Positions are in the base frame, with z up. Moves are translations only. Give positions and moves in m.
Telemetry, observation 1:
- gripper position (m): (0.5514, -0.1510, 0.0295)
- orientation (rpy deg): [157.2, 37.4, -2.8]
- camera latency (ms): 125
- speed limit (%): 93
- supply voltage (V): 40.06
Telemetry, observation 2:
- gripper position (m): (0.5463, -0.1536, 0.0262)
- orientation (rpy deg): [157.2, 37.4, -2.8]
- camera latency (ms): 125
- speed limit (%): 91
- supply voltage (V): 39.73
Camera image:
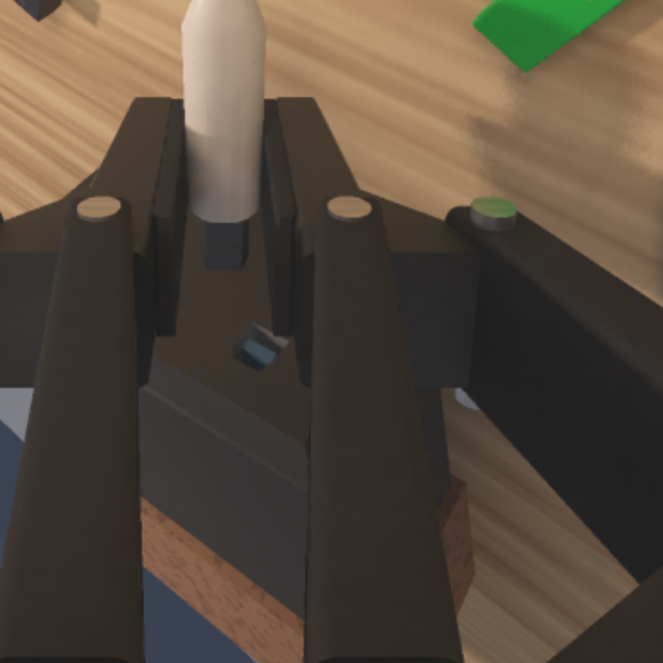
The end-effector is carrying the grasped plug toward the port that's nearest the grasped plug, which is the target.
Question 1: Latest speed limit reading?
91%
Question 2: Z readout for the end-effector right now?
0.0262 m
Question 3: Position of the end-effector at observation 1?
(0.5514, -0.1510, 0.0295)
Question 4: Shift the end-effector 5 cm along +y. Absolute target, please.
(0.5463, -0.1036, 0.0262)
